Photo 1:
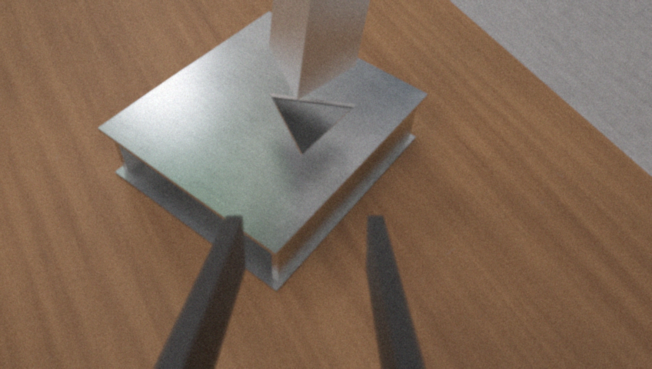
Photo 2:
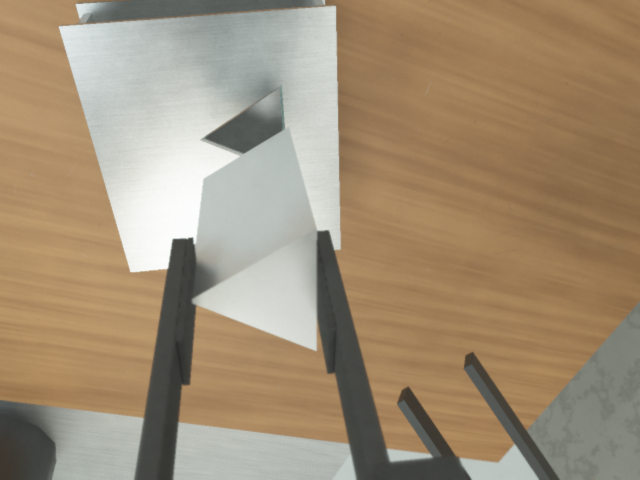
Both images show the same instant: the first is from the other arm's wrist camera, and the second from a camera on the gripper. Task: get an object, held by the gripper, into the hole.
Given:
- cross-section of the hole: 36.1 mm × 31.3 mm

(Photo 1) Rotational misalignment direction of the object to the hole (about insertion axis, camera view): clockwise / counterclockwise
clockwise
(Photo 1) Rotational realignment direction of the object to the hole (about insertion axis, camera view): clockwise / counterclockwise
counterclockwise
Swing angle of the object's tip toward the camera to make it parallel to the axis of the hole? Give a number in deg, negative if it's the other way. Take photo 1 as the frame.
-6.3
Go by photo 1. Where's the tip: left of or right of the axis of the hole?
left
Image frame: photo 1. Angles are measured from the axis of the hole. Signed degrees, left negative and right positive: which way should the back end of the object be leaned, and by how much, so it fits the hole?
-4.8°
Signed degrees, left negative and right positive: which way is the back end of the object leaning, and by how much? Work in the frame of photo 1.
+4.8°
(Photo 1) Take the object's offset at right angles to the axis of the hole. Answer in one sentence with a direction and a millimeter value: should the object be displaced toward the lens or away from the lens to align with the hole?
It should be displaced 2 mm away from the lens.
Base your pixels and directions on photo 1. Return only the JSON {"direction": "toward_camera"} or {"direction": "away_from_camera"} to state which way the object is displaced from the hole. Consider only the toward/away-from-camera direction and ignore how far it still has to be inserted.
{"direction": "toward_camera"}
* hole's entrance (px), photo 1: (309, 116)
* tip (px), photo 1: (307, 69)
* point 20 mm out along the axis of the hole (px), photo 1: (311, 81)
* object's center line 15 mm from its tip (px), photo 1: (312, 35)
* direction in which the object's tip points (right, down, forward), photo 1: [-0.15, 0.69, 0.71]
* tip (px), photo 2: (261, 176)
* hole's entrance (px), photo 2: (256, 134)
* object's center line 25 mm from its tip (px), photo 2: (264, 204)
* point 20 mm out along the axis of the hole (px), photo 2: (259, 158)
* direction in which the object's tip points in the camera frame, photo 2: [-0.13, -0.47, 0.88]
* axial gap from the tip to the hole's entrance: 28 mm
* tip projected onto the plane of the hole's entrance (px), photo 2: (257, 141)
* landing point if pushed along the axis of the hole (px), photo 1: (305, 120)
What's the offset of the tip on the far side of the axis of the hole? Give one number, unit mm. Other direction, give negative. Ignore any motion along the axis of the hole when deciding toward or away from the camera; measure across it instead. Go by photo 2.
3
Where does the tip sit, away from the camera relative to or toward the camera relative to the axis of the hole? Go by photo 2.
away
